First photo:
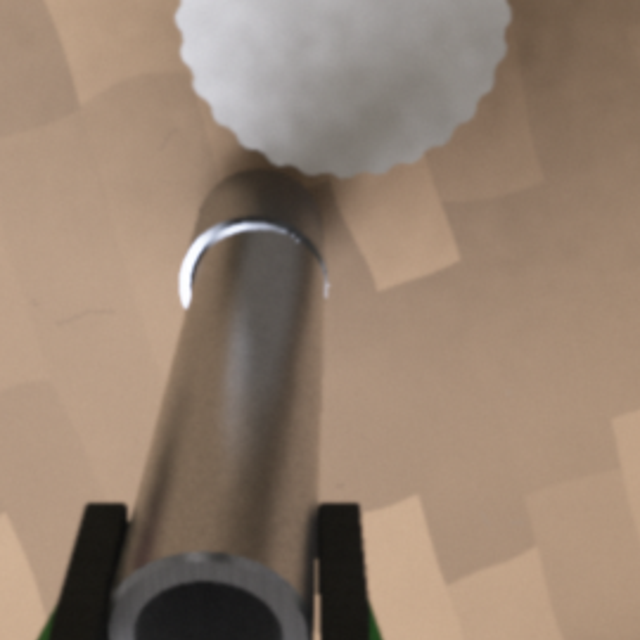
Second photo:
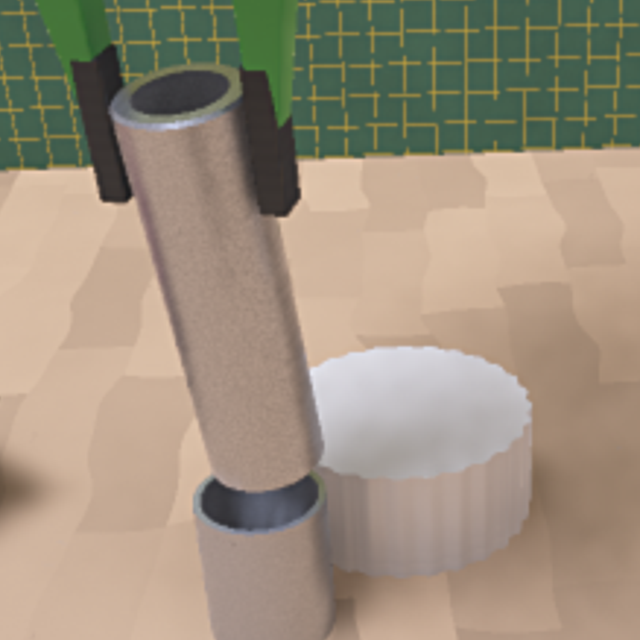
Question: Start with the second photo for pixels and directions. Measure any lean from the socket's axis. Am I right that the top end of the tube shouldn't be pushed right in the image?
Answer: No

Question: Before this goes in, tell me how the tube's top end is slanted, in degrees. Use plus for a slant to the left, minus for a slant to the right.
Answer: +6°

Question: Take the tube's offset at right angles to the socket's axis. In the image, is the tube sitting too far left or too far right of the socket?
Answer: Right

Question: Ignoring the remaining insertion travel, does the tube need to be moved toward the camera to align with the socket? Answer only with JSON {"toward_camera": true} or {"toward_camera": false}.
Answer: {"toward_camera": true}

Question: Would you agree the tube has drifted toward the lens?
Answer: No

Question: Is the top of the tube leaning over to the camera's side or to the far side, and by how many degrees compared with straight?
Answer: To the camera's side, 7 degrees.

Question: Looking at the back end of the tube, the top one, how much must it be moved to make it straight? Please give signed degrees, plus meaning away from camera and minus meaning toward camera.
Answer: +7°
